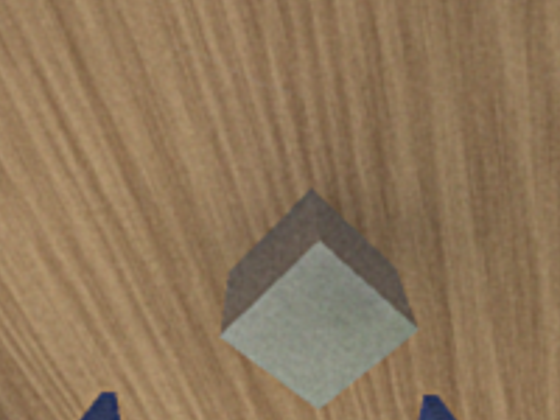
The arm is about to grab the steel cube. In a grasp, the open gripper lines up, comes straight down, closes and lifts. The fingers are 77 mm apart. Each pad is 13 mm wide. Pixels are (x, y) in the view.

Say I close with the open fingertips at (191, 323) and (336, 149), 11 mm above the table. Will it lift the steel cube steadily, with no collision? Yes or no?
Yes
